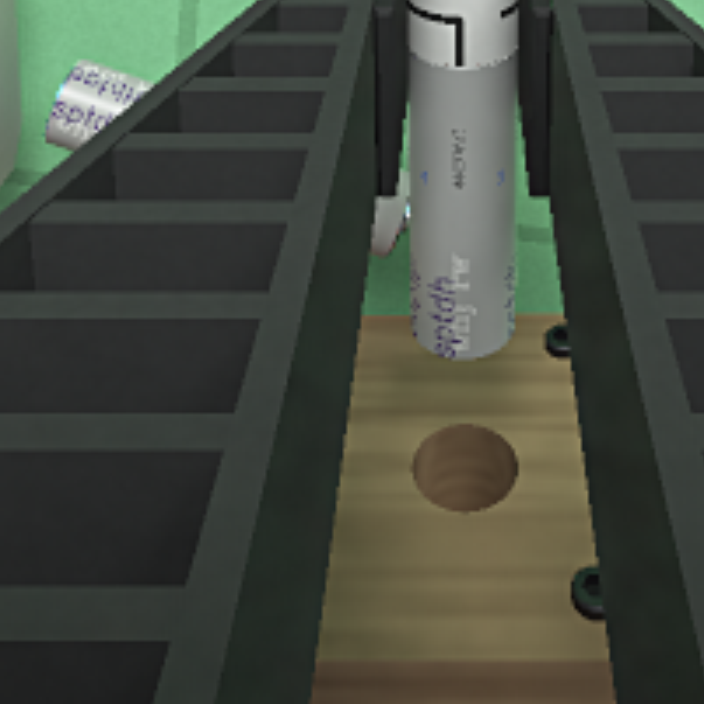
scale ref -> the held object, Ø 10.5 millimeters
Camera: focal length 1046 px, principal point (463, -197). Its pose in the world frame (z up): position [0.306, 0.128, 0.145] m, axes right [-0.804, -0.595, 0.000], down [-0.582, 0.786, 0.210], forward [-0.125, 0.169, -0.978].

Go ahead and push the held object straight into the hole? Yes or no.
Yes. It's lined up and straight, so push it straight in.
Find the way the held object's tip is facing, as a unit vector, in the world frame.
[-0.60, 0.80, 0.00]
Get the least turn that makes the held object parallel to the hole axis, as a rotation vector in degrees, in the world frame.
[0, 0, 0]
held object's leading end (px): (463, 324)
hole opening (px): (465, 466)
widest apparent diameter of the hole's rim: 106 px
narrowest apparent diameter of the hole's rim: 88 px
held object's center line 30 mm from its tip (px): (463, 47)
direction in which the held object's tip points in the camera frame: [0.00, 0.98, 0.21]
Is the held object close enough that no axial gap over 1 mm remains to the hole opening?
no
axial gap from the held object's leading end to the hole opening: 16.9 mm
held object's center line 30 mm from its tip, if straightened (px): (462, 47)
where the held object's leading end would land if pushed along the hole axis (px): (463, 466)
